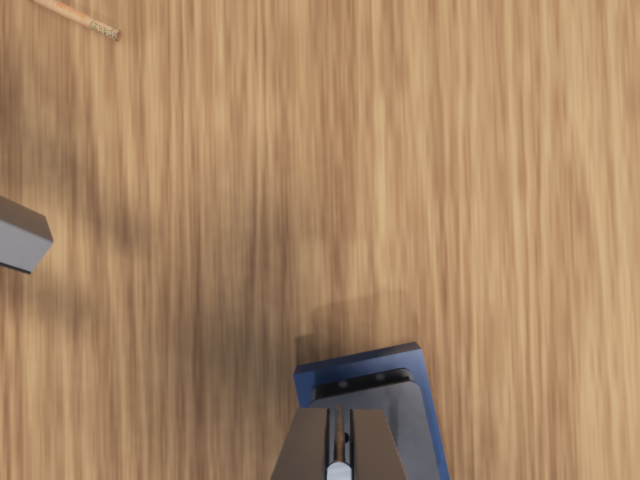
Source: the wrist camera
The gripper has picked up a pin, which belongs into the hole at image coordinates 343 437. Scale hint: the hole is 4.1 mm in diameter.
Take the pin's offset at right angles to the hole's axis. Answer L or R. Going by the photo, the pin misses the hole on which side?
L
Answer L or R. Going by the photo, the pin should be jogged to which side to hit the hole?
R
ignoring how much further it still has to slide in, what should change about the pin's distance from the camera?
make it farther
